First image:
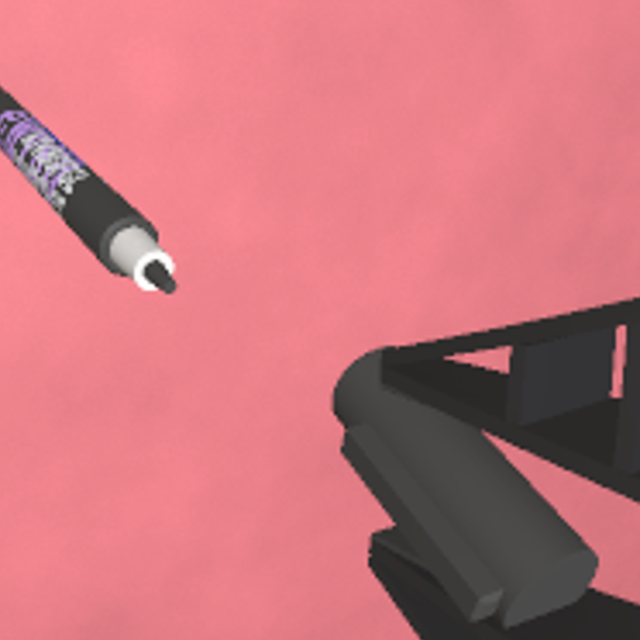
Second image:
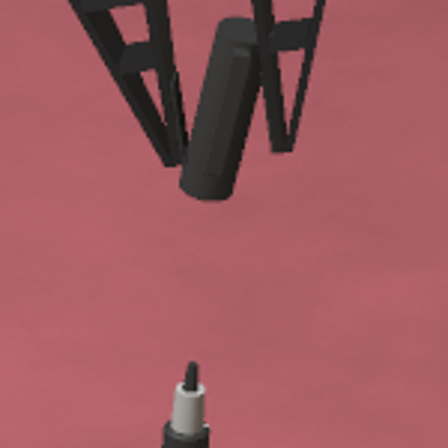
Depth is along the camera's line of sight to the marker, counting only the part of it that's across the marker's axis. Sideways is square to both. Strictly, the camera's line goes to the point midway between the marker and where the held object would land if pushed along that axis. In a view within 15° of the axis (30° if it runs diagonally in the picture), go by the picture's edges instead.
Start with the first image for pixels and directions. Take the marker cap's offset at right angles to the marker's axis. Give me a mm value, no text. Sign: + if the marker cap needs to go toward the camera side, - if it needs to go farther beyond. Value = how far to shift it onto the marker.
6.0
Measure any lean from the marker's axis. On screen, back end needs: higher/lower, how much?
Higher, 7°
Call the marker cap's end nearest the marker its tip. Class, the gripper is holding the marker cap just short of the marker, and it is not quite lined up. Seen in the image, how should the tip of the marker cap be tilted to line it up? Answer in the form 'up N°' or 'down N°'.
down 7°
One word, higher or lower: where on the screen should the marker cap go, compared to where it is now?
lower
